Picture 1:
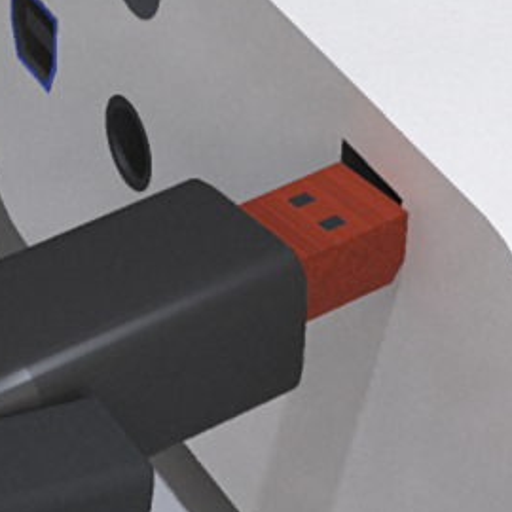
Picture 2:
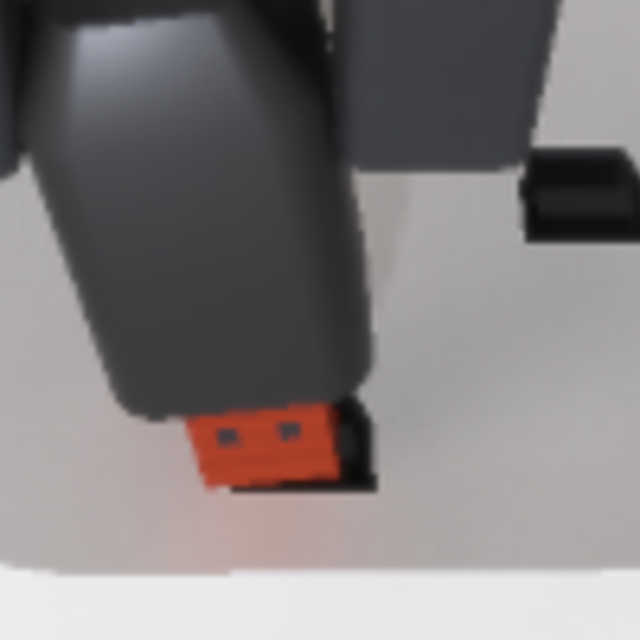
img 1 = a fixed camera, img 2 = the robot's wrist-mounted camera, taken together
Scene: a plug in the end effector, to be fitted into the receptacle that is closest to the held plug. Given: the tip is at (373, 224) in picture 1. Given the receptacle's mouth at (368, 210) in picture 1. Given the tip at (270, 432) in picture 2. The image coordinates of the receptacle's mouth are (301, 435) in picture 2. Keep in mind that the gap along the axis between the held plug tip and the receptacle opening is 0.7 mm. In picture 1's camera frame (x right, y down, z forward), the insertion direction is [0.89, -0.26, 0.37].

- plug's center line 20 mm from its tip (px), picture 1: (159, 320)
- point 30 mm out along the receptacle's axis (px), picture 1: (9, 317)
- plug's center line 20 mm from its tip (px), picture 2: (218, 234)
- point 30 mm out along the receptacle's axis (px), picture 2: (320, 117)
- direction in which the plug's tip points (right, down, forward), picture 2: [0.19, 0.54, 0.82]
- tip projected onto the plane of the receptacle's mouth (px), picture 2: (269, 438)
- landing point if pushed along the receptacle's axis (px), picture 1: (381, 222)
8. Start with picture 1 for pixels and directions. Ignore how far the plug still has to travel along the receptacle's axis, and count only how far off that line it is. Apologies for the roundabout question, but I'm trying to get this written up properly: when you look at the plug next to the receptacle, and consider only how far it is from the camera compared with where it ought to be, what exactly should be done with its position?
Move it farther from the camera
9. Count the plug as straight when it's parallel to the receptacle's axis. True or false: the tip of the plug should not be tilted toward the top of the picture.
True
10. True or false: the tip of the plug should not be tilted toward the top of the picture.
True
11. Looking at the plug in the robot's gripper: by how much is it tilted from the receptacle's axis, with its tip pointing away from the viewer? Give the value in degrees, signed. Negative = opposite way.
6.5
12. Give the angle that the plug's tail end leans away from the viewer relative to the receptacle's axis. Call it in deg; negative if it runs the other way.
-6.5
